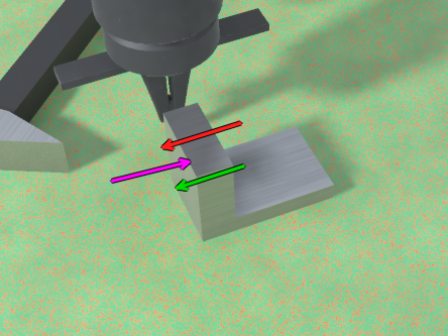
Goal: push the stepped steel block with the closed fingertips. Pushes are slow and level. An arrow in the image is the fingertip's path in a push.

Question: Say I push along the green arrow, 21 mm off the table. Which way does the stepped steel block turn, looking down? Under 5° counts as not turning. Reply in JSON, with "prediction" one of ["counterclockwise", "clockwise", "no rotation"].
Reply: {"prediction": "no rotation"}
